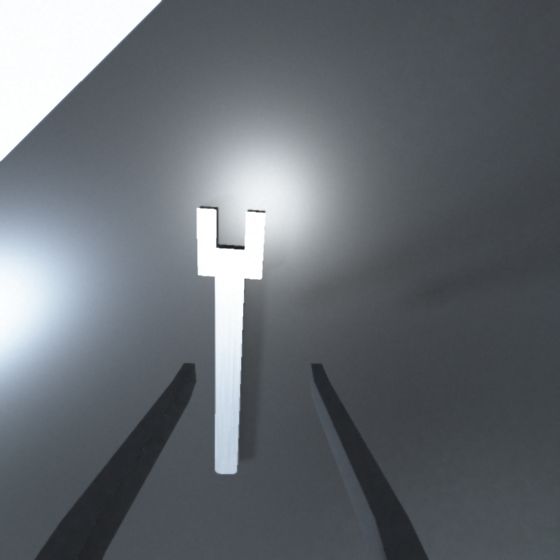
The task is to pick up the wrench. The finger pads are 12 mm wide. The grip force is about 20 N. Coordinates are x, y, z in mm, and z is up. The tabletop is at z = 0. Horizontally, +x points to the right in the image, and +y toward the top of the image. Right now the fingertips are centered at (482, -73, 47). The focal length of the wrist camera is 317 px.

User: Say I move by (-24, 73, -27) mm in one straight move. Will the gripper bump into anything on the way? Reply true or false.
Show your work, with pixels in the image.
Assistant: Path of the gripper's tip: (253, 372) to (209, 232)
Height above the table: 47 mm to 20 mm
Nothing is in the way.
Answer: false

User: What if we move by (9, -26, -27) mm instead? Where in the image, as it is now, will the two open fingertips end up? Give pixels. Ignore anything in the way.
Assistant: (222, 378) and (318, 378)

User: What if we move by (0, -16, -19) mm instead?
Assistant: (204, 374) and (306, 374)
